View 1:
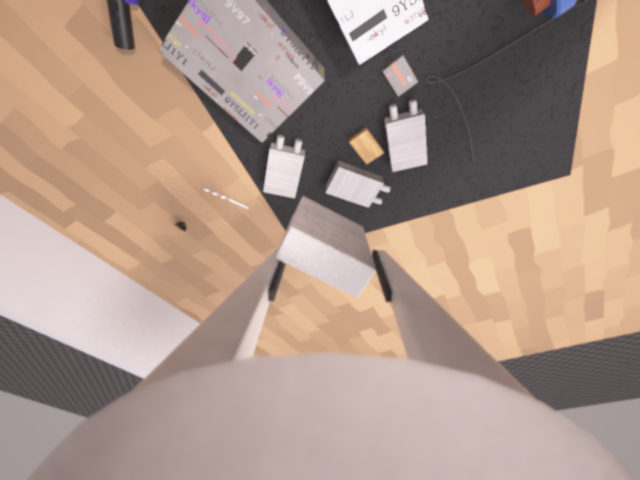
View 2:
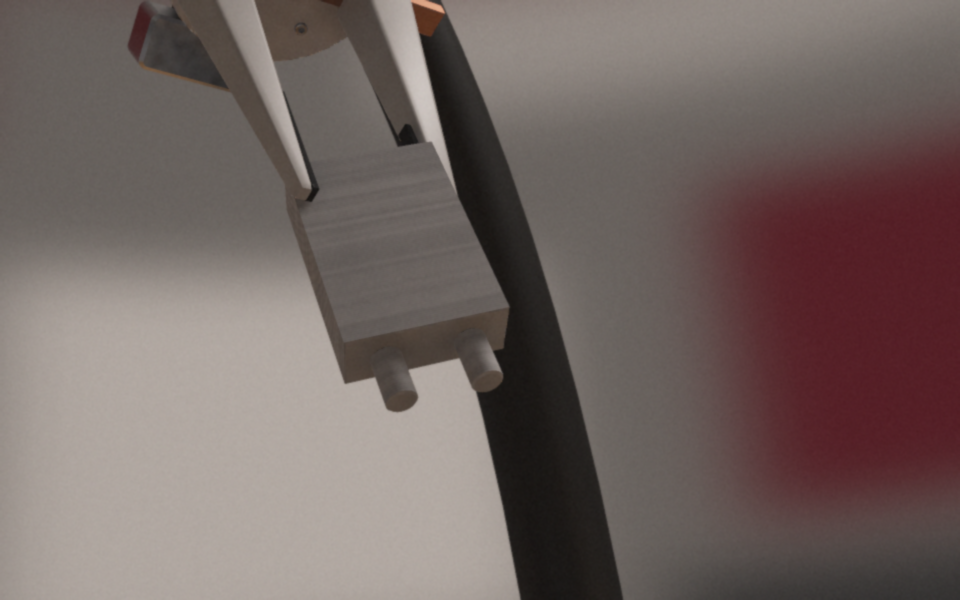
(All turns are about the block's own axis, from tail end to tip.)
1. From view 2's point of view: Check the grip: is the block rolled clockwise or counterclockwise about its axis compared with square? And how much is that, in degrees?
counterclockwise, 28°

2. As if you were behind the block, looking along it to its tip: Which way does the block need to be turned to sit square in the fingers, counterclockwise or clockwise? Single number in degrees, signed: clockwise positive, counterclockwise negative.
-28

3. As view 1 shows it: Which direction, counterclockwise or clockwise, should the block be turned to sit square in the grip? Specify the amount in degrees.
counterclockwise, 28°
